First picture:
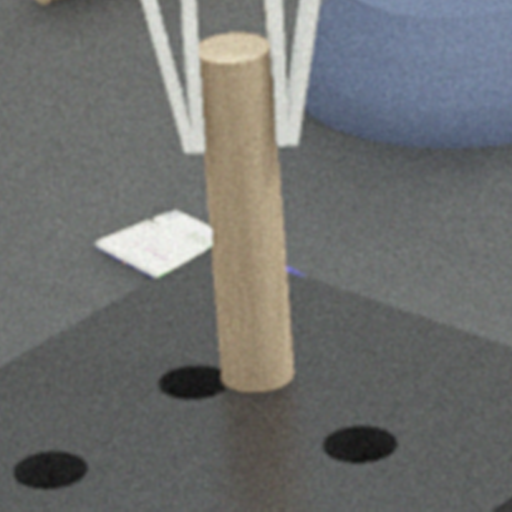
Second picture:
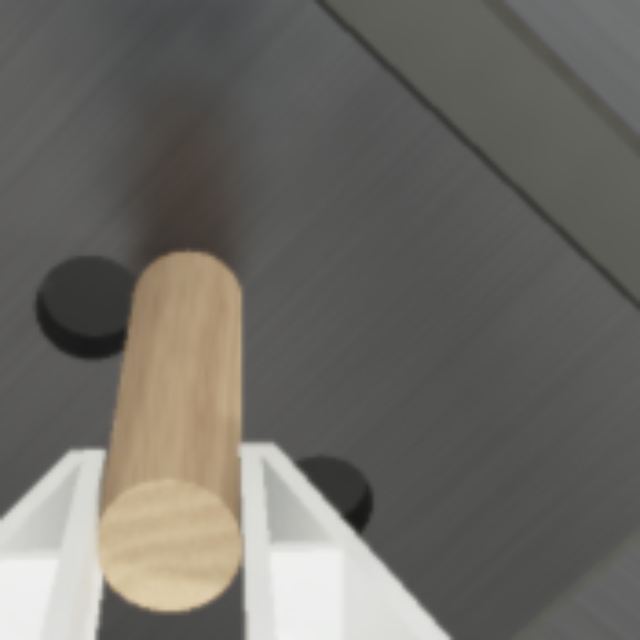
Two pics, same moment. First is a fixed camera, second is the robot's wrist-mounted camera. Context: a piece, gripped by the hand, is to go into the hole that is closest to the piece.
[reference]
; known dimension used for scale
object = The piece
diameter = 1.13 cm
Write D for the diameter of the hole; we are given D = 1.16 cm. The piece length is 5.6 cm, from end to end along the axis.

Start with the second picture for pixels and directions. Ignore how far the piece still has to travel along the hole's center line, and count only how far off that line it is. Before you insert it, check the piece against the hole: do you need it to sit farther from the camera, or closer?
Farther
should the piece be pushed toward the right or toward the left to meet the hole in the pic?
toward the left
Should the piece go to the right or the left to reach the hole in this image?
The left
